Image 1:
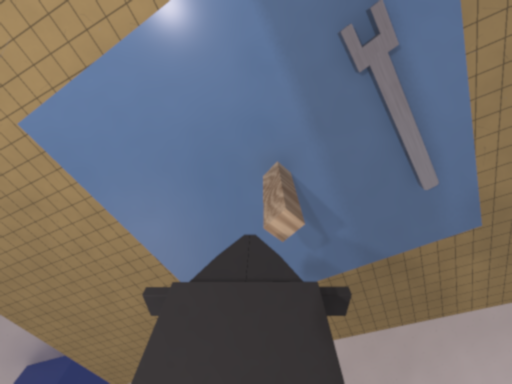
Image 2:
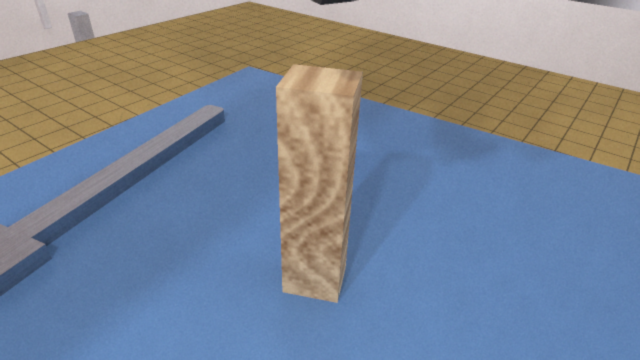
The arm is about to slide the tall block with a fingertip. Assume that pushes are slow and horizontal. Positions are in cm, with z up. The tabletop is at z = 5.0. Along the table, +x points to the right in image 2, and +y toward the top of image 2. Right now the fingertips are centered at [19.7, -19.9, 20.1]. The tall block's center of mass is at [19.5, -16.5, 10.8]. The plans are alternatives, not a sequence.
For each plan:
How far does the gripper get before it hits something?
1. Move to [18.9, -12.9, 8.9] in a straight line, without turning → About 4.3 cm
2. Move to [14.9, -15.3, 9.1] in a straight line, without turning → About 4.5 cm
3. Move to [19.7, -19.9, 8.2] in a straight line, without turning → About 5.9 cm
